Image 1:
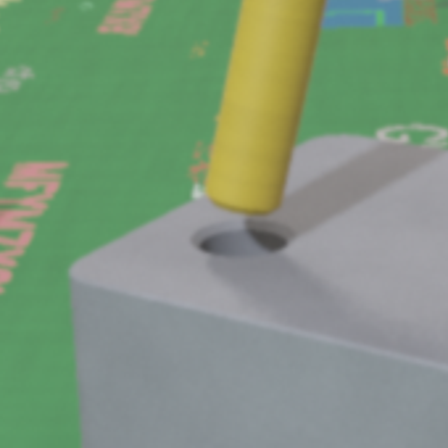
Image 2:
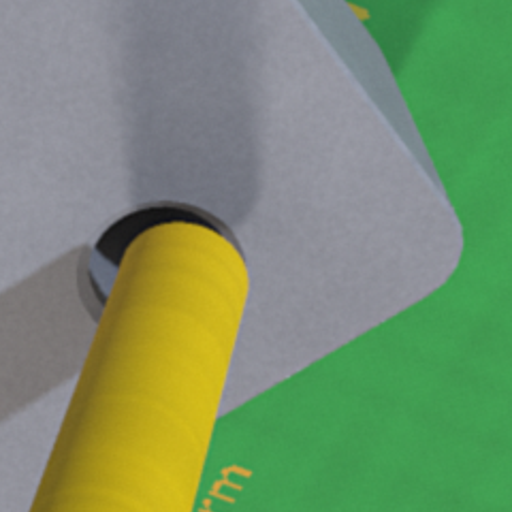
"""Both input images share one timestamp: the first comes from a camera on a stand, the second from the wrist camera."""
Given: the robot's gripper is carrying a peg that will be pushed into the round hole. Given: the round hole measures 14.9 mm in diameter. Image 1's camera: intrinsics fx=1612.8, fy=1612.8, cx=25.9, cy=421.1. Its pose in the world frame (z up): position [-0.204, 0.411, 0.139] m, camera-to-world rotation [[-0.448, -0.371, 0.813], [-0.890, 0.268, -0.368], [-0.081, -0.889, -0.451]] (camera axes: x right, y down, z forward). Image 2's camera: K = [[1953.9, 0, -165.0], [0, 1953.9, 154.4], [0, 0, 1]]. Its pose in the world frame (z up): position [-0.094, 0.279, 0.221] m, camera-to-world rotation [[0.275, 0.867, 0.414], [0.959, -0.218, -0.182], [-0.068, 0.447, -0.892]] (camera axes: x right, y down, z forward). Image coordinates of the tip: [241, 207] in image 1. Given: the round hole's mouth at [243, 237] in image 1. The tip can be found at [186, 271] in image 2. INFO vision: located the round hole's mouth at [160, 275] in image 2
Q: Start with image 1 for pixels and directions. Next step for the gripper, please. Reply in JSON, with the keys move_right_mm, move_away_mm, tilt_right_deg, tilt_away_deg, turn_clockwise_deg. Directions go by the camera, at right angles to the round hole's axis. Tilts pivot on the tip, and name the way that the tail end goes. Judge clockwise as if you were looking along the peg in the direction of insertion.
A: {"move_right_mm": 0.2, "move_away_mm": 4.9, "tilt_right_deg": -13, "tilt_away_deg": -6, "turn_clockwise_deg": 0}
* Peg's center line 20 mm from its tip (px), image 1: [267, 85]
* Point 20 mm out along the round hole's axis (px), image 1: [240, 121]
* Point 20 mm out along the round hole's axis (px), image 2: [177, 380]
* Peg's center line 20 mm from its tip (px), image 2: [152, 380]
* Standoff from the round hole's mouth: 7 mm
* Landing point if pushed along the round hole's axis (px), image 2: [180, 237]
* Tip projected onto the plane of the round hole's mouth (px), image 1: [242, 248]

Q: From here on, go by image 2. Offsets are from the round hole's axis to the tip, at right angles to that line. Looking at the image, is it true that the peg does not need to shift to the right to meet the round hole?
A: Yes

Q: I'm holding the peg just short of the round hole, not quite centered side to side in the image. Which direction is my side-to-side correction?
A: Leftward.
